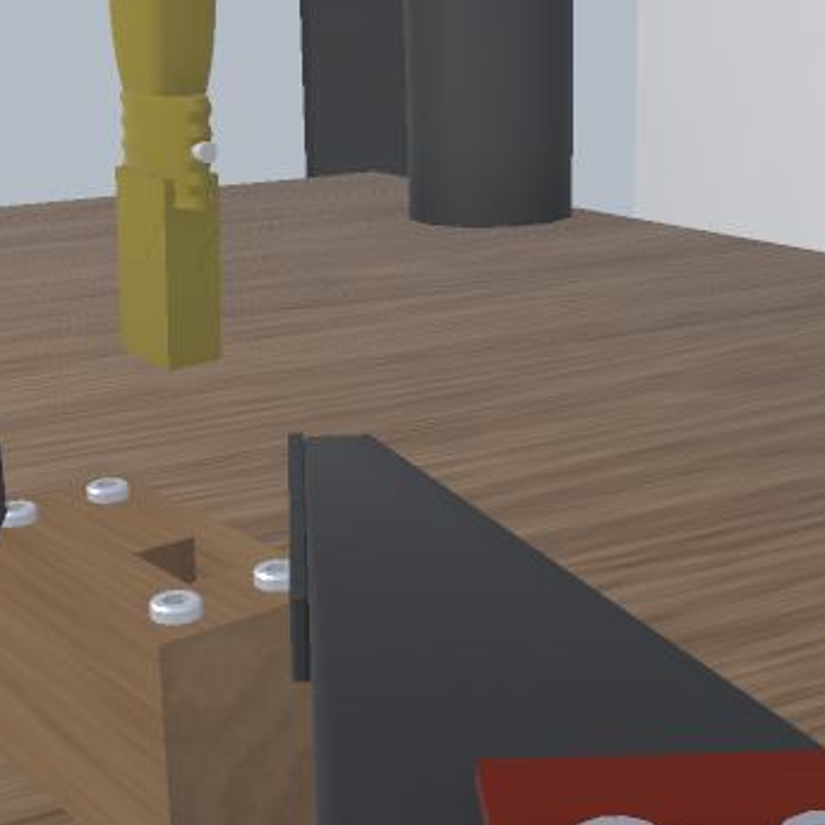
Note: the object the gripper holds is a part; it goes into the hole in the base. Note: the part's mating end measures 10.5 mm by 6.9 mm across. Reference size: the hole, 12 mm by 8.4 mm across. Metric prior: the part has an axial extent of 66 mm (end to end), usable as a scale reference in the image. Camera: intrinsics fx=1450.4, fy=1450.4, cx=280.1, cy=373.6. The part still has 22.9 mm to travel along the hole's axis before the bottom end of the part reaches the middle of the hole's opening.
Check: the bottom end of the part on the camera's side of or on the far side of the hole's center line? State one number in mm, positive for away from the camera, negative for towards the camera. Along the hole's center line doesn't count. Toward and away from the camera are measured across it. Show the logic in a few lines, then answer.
Leading end at [171, 355], hole at [190, 559]
Gap along the axis ≈ 22.9 mm
Pushed straight in, it lands at [182, 544]
Its miss has a component of 15.9 px away from the camera
Scale that way ≈ 3.12 px/mm
Offset = 15.9 / 3.12 = 5.1 mm
Final answer: 5.1
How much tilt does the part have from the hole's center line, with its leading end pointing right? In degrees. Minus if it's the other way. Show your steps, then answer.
Leading end at [171, 355]
30 mm back along its center line: [164, 88]
If it were straight, that would be at [154, 87]
The difference has a component of 9.0 px right
At about 9.27 px/mm, that's 9.0 / 9.27 = 1.0 mm
Its rear end leans asin(1.0 / 30) = 2° that way, so its leading end points left
Final answer: -2
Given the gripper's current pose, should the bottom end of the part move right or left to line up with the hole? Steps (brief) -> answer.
Leading end at [171, 355], hole at [190, 559]
Gap along the axis ≈ 22.9 mm
Pushed straight in, it lands at [182, 544]
Its miss has a component of 7.6 px left
Scale that way ≈ 8.64 px/mm
Offset = 7.6 / 8.64 = 0.9 mm
Final answer: Right
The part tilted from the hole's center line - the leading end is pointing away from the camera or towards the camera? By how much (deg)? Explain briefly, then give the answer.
If it were straight, the part would be seen about 77° from end-on
It's seen about 73° from end-on
Its rear end leans 77 - 73 = 4° towards the camera, so its leading end points away from the camera
Final answer: Away, 4 deg
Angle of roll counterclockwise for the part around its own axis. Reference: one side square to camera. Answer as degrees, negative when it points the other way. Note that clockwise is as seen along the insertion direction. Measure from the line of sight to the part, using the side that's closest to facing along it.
30
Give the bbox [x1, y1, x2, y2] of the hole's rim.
[132, 536, 250, 584]
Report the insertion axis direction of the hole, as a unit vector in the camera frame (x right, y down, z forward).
[0.04, 0.97, 0.25]
